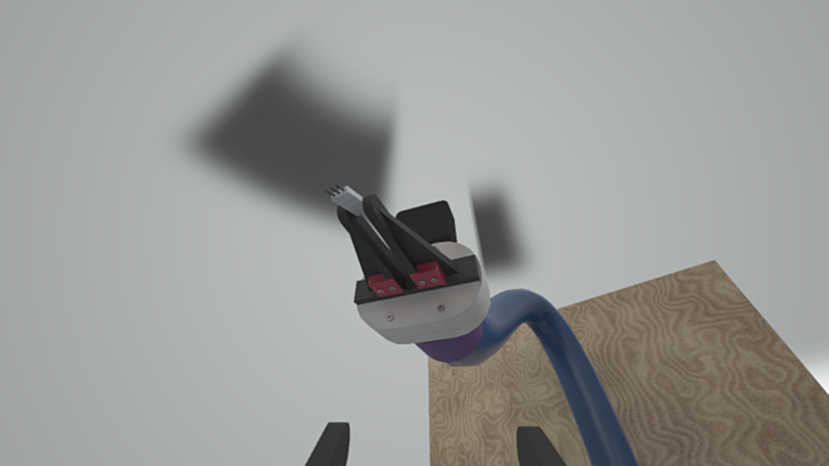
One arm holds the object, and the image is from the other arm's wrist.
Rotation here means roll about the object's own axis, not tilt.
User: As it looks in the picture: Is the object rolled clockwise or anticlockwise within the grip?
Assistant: Anticlockwise
